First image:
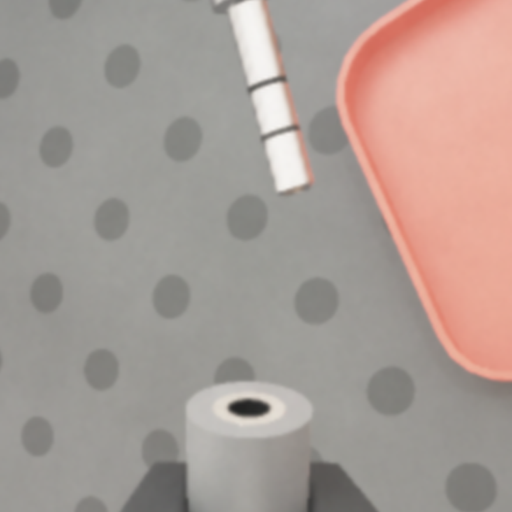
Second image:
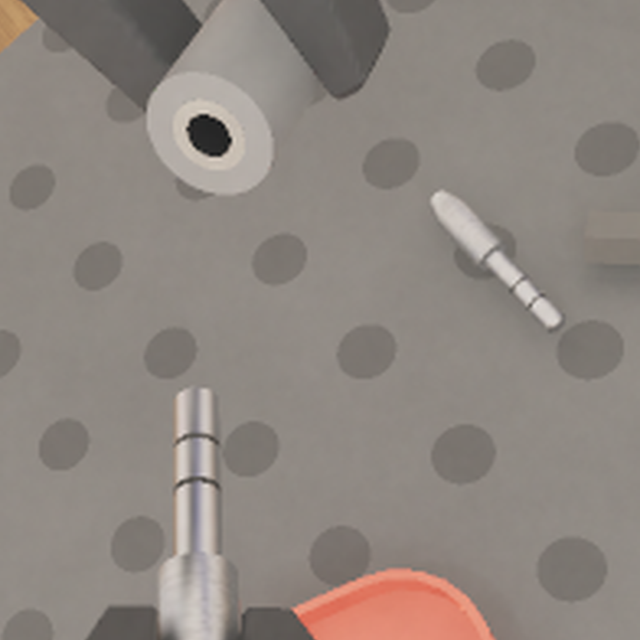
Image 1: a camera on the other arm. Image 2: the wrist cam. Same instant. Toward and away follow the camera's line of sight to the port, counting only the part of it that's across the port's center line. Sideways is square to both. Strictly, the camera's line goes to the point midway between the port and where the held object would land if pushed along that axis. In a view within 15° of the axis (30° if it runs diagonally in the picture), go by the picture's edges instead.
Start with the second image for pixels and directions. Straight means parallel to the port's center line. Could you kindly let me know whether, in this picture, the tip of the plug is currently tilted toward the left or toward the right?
The tip is tilted toward the left.
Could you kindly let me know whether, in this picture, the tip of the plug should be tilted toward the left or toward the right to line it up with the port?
The tip should be tilted toward the right.
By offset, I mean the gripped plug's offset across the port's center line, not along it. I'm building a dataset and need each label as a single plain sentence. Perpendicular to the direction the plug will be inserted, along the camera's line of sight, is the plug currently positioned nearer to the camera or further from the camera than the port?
It is positioned further from the camera.
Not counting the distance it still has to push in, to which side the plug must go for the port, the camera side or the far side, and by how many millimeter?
To the camera side, 16.7 mm.
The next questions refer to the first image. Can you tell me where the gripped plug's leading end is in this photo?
x=296, y=193
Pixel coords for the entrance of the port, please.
x=249, y=408
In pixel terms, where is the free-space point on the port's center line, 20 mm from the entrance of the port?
x=251, y=281
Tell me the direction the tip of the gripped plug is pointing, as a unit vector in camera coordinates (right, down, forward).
[0.28, 0.94, 0.19]
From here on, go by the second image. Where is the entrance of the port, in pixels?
x=208, y=135
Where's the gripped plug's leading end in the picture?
x=196, y=397
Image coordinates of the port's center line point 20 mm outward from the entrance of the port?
x=149, y=222
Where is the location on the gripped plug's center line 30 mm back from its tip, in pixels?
x=198, y=575
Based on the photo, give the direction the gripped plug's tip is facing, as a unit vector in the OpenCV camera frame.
[0.00, -0.82, 0.57]
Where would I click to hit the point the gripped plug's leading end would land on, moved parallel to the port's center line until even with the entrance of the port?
x=266, y=277
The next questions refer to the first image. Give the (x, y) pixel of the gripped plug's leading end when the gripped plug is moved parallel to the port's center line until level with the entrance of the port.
x=290, y=349
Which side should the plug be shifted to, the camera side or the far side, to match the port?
The camera side, 23.7 mm.
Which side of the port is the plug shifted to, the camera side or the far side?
The far side, 23.7 mm.
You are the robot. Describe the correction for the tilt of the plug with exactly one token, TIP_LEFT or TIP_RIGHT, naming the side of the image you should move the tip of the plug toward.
TIP_LEFT
